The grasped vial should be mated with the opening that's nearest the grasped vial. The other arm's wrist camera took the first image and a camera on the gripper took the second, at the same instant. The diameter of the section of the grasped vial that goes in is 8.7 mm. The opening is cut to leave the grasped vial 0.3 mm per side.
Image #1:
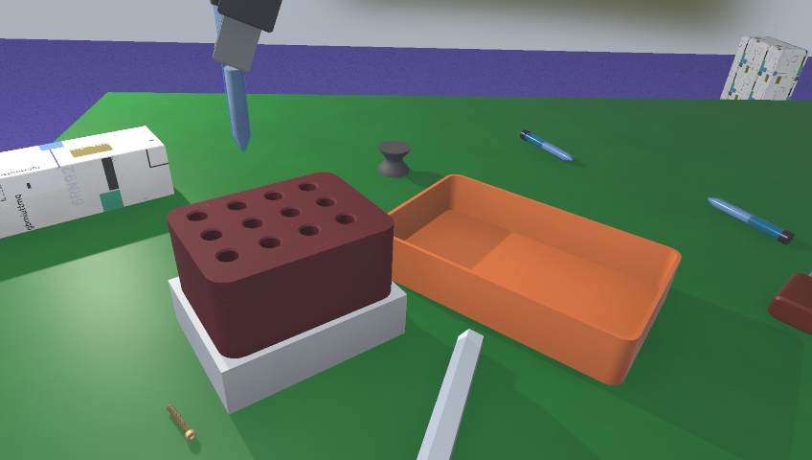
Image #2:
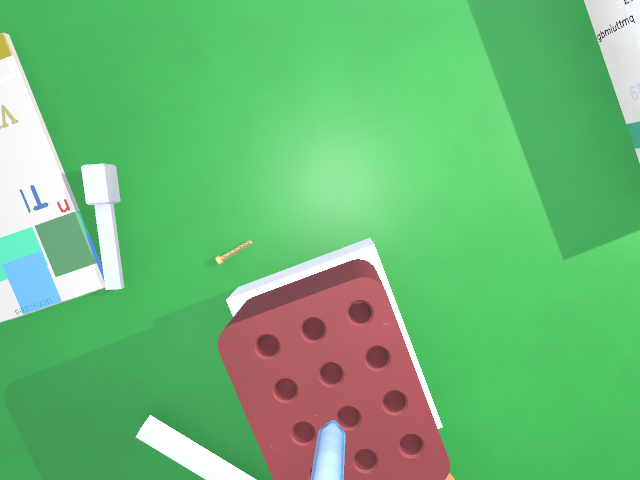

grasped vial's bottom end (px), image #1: [243, 150]
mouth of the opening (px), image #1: [253, 222]
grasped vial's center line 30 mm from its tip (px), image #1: [235, 87]
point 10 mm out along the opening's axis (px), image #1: [251, 204]
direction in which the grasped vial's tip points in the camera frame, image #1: [-0.05, 0.82, 0.57]
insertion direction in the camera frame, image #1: [-0.05, 0.85, 0.53]
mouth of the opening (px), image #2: [330, 374]
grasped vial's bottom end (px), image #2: [333, 423]
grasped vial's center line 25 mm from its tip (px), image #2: [327, 471]
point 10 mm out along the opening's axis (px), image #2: [330, 385]
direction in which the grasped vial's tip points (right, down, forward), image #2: [0.09, -0.12, 0.99]
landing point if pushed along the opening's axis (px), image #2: [334, 373]
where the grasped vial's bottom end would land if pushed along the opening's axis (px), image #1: [252, 221]
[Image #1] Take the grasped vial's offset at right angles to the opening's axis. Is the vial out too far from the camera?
Yes
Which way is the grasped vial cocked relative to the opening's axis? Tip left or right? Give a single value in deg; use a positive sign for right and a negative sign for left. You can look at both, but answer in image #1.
1
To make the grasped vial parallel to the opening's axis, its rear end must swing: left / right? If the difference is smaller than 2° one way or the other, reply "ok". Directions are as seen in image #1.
ok
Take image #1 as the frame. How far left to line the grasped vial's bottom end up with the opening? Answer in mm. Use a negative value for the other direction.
-0.5
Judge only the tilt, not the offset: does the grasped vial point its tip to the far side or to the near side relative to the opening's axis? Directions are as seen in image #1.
far side
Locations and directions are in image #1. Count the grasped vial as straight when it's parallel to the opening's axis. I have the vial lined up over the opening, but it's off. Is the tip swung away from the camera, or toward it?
Away from the camera.
